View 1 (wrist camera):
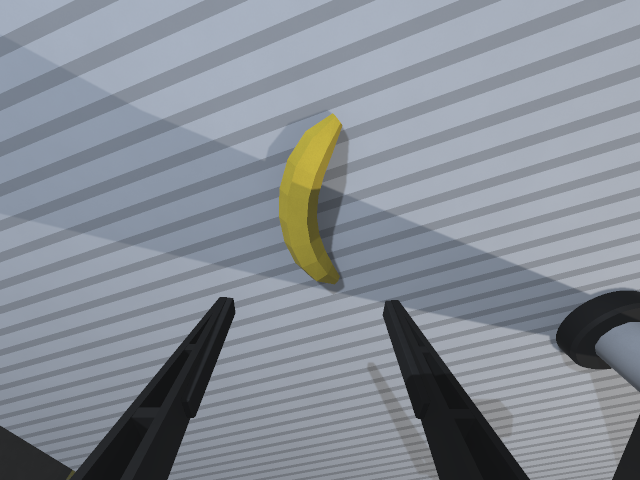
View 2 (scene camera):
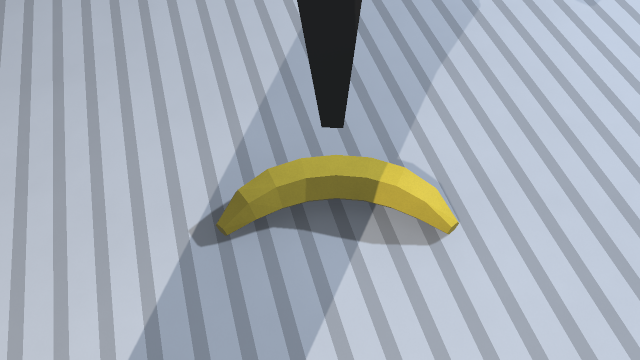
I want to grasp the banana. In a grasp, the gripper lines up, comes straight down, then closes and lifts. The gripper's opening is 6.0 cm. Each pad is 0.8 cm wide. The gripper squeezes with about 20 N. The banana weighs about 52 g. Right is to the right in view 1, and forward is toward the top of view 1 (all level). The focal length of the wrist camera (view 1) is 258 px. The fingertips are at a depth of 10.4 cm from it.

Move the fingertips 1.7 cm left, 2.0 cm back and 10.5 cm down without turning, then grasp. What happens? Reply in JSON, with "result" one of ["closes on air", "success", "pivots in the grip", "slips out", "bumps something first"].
{"result": "success"}

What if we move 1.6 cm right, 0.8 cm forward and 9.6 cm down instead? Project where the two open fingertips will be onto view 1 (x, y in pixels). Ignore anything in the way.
(292, 204) and (375, 207)

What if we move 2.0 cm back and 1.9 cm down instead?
(251, 309) and (370, 311)
